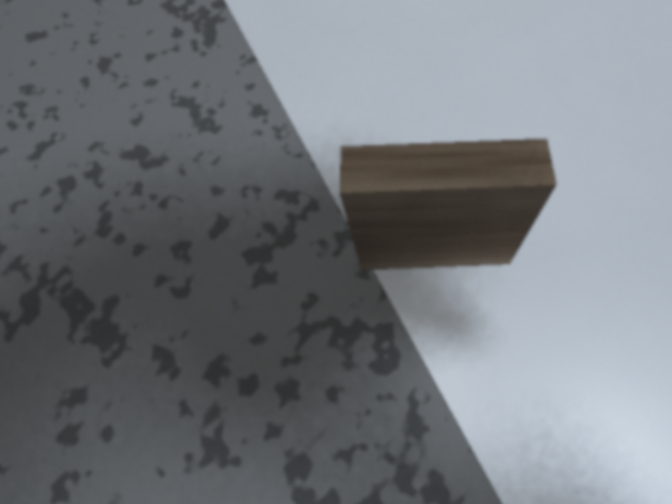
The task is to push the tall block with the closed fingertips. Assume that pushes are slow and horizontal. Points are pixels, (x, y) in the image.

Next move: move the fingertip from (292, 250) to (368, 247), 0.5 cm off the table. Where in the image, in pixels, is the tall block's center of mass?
(439, 215)

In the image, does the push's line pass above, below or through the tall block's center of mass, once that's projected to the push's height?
Through it

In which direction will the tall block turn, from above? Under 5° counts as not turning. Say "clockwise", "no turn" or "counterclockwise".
no turn
